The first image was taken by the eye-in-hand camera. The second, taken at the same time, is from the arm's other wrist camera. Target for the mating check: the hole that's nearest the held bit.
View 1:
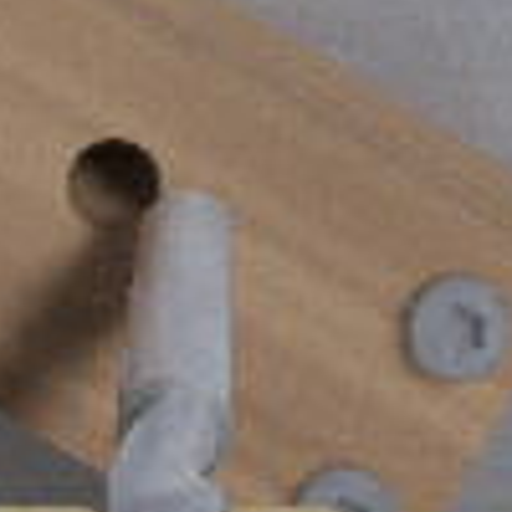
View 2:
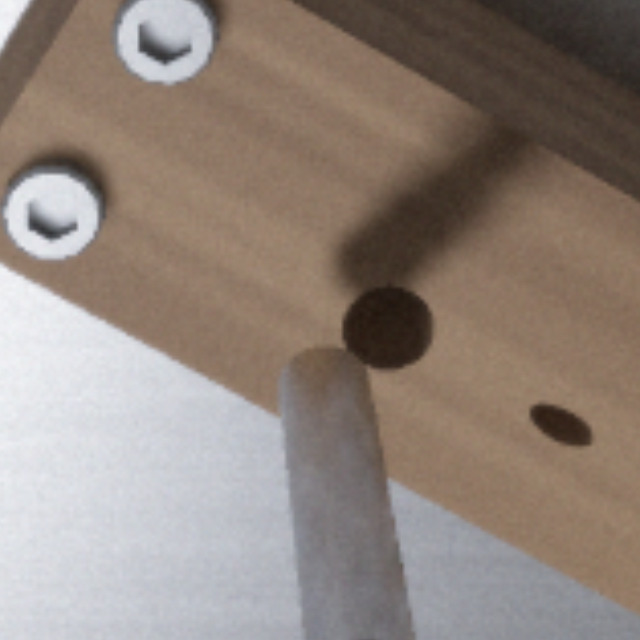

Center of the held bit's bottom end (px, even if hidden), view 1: [185, 234]
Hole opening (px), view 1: [113, 186]
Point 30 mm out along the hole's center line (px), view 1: [104, 333]
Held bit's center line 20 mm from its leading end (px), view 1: [178, 338]
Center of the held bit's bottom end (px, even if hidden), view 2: [323, 383]
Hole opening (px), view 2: [388, 328]
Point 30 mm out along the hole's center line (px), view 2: [419, 558]
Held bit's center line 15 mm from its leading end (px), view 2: [339, 498]
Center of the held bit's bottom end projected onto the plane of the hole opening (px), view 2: [318, 321]
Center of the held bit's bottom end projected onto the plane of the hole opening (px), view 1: [185, 193]

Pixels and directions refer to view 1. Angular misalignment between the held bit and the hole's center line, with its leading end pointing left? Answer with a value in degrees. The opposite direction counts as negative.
-1

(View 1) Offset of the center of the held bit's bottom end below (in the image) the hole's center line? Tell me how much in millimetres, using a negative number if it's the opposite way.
0

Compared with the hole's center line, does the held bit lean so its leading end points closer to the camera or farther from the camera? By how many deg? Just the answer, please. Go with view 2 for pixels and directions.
0°
